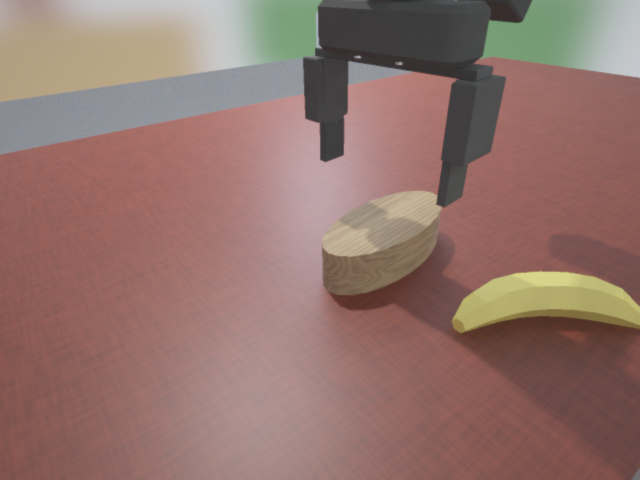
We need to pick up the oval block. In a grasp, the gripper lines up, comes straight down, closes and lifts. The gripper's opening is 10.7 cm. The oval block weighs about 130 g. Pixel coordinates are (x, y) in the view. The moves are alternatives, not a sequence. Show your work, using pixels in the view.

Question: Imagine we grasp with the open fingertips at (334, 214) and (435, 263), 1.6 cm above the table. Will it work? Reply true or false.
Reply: Way in: clear.
The fingers overlap it by 1.9 cm from their tips.
Width at the pads: 6.0 cm
Once gripped, the pads press on it head-on.
Weight: about 130 g
Center of mass: (384, 238), 0.1 cm horizontally from the middle of where it's gripped
The pads can hold that.
Answer: true

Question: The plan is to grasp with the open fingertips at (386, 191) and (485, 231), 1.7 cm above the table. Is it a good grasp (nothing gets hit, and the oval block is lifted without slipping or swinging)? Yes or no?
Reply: Way in: clear.
The fingers overlap it by 1.8 cm from their tips.
They meet a corner or a slope.
That's too steep for friction to hold.
Answer: No

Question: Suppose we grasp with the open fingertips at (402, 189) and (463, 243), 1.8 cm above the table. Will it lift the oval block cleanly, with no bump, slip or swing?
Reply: Way in: clear.
The fingers overlap it by 1.7 cm from their tips.
They meet a corner or a slope.
That's too steep for friction to hold.
Answer: No
